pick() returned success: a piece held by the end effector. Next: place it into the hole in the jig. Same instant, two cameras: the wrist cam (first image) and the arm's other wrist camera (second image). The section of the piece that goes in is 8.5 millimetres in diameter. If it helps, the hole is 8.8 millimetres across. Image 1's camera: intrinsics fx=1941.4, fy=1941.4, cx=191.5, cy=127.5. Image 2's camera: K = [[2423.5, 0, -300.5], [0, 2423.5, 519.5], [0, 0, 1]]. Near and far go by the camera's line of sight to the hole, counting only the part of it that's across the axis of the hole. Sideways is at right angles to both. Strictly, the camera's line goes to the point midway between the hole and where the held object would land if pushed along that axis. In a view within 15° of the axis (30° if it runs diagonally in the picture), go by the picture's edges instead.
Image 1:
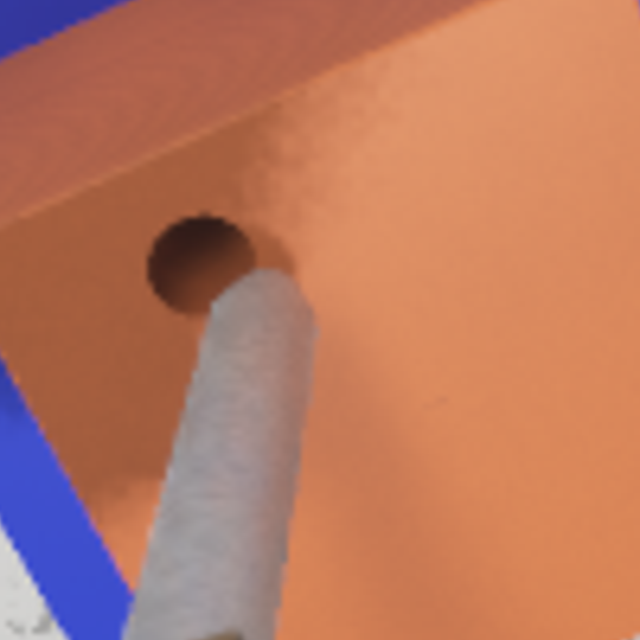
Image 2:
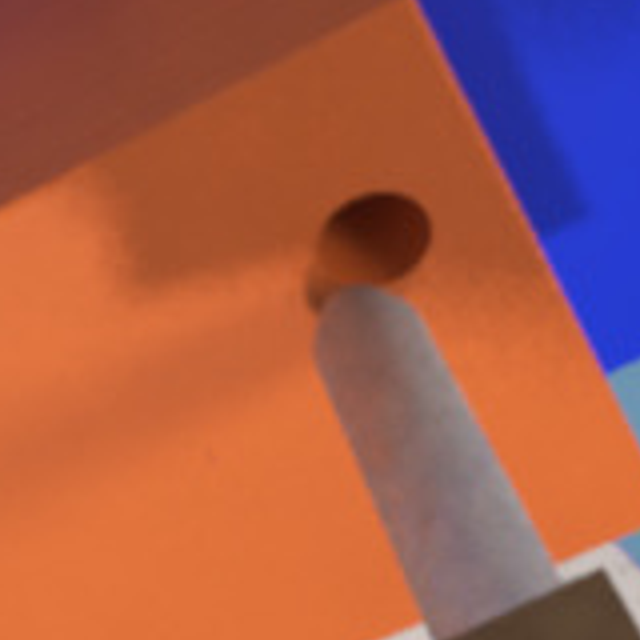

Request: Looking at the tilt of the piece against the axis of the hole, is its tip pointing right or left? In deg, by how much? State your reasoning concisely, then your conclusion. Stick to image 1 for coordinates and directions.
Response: Tip at (268, 300)
30 mm back along its center line: (227, 504)
If it were straight, that would be at (316, 497)
The difference has a component of 89.1 px left
At about 15.59 px/mm, that's 89.1 / 15.59 = 5.7 mm
Its back end leans asin(5.7 / 30) = 11° that way, so its tip points right
So: 11 deg right

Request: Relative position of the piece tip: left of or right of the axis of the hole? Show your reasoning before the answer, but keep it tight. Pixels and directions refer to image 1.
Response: Tip at (268, 300), hole at (202, 266)
Gap along the axis ≈ 2.8 mm
Pushed straight in, it lands at (265, 285)
Its miss has a component of 57.5 px right
Scale that way ≈ 12.55 px/mm
Offset = 57.5 / 12.55 = 4.6 mm
So: Right

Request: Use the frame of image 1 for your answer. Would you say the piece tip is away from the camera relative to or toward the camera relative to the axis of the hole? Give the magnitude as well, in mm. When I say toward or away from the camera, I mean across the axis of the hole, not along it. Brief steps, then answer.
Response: Image 1: tip at (268, 300), hole at (202, 266)
Image 2: tip at (356, 317), hole at (374, 240)
Let g be the gap along the axis, d the offset away from image 1's camera, and s the offset to the right in image 1
s ≈ 4.6 mm
In image 1 it looks 3.5 mm out along the axis: 0.41 g + 0.91 d - 0.03 s = 3.5
In image 2 it looks 5.0 mm out along the axis: 0.58 g - 0.11 d + 0.81 s = 5.0
Solving: g = 2.7 mm, d = 2.8 mm
So: 2.8 mm away
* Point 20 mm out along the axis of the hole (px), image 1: (222, 382)
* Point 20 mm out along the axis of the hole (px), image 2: (435, 392)
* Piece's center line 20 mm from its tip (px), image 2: (410, 431)
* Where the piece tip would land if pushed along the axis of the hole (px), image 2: (349, 297)

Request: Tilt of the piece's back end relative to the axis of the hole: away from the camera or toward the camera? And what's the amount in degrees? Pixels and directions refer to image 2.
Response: 11 deg toward
